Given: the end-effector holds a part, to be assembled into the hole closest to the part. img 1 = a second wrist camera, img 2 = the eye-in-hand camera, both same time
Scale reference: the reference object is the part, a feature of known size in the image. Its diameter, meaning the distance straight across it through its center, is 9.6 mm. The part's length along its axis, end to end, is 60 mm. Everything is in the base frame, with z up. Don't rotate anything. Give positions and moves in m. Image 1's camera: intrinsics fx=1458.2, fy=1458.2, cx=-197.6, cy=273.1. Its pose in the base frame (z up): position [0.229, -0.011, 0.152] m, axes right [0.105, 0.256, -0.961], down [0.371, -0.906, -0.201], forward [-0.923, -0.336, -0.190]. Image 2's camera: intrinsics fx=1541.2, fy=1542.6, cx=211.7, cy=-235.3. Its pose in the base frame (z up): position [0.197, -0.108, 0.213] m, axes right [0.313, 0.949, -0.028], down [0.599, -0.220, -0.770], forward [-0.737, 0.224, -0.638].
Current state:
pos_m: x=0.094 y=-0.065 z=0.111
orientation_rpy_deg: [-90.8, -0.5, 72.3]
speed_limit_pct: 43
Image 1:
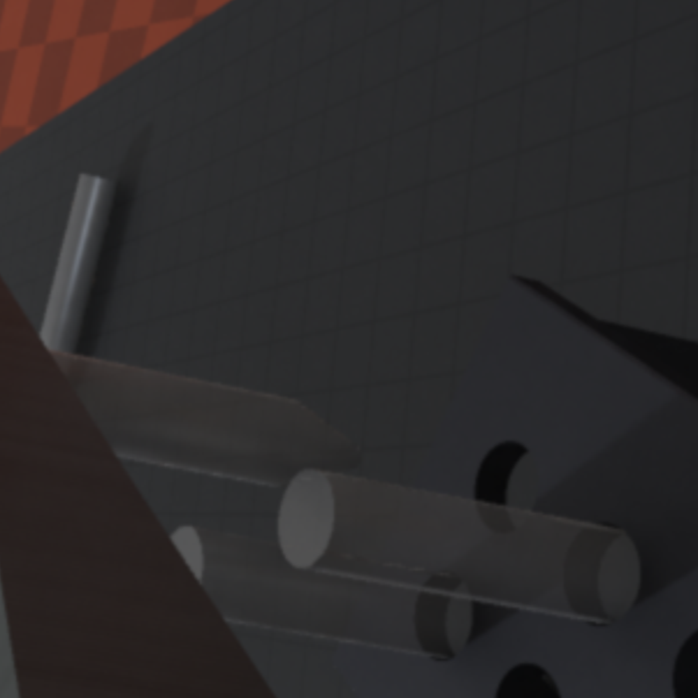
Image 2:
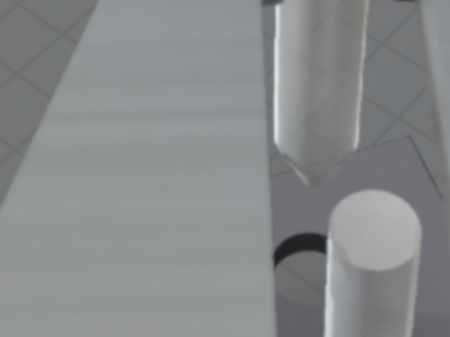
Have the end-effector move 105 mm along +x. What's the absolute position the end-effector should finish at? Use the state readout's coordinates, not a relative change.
x=0.199 y=-0.065 z=0.111
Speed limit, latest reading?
43%
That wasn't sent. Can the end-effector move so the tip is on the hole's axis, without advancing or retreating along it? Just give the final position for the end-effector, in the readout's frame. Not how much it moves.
x=0.094 y=-0.065 z=0.111
